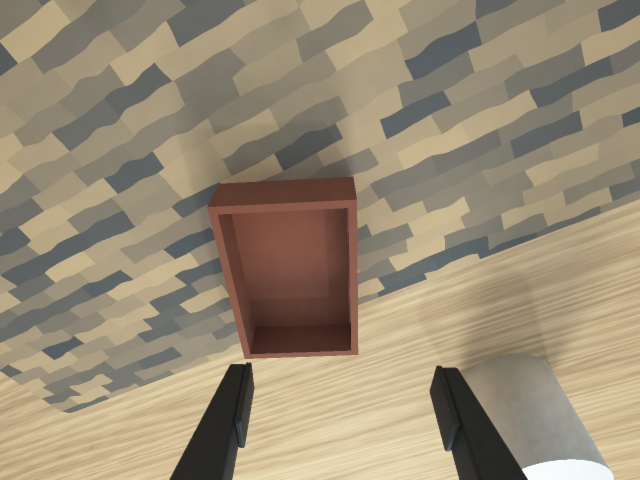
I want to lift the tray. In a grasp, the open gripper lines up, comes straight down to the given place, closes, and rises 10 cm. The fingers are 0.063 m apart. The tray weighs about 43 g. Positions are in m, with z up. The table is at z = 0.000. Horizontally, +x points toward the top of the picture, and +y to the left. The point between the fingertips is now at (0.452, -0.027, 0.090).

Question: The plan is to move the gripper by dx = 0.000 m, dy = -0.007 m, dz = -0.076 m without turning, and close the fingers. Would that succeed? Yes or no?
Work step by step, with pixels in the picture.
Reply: Open fingertips: (287, 250) and (410, 252)
Their height above the table: 0.015 m
Way in: clear.
The fingers overlap it by 0.010 m from their tips.
Width at the pads: 0.004 m
Once gripped, the pads press on it head-on.
Weight: about 43 g
Center of mass: (294, 271), 0.036 m horizontally from the middle of where it's gripped
The pads can hold that.
Answer: Yes
